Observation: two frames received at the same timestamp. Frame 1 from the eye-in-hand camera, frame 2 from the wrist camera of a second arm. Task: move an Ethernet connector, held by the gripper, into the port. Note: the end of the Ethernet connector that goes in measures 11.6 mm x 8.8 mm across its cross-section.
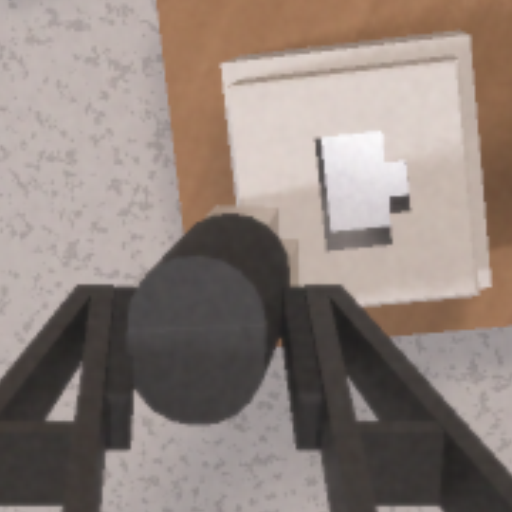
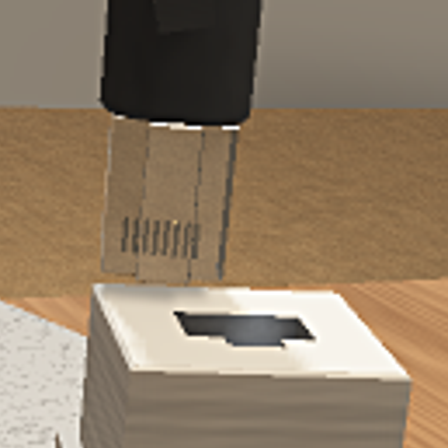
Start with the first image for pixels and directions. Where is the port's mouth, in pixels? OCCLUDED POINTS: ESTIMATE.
(353, 191)
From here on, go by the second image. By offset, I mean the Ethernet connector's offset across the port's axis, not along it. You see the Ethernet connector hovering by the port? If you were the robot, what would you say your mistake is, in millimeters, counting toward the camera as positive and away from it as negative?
-10 mm
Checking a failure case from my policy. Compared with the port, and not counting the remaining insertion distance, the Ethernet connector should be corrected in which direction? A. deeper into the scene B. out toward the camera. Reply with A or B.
B
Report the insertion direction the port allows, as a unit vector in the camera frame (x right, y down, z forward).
[-0.10, 0.95, 0.31]
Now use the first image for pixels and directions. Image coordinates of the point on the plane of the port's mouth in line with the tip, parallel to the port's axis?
(247, 258)
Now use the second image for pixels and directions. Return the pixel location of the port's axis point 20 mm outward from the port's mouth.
(268, 107)
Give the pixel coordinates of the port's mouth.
(244, 326)
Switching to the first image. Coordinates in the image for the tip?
(246, 260)
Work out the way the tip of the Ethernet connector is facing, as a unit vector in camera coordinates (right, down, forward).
[0.14, -0.19, 0.97]
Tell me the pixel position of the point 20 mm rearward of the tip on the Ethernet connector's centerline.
(225, 294)
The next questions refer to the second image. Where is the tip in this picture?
(160, 269)
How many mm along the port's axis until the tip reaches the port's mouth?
2 mm
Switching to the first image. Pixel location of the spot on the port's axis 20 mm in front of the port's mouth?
(349, 216)
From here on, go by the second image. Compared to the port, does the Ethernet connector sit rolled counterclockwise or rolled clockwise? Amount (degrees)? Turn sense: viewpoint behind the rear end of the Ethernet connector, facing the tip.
clockwise, 8°
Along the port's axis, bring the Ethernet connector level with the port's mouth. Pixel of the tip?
(158, 285)
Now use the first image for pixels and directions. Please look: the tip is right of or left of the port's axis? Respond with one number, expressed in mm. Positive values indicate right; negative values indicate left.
-11
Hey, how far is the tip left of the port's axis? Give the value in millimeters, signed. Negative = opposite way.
11
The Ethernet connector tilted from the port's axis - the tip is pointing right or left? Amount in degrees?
right, 1°
